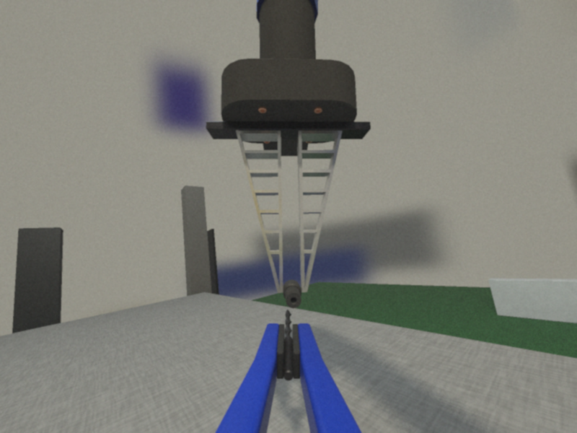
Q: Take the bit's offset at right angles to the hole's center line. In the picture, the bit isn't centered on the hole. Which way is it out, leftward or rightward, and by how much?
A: Leftward, 4 mm

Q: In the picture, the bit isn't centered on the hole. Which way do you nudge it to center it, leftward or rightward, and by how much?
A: Rightward, 4 mm

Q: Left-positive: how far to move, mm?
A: -4 mm

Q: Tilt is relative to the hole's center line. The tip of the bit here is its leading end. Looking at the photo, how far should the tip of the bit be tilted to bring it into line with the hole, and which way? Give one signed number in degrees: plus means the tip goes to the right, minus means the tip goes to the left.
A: -2°

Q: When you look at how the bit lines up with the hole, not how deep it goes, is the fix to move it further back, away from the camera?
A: No

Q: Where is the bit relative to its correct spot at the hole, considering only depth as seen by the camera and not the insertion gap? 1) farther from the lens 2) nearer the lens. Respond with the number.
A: 1

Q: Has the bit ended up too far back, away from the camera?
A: Yes
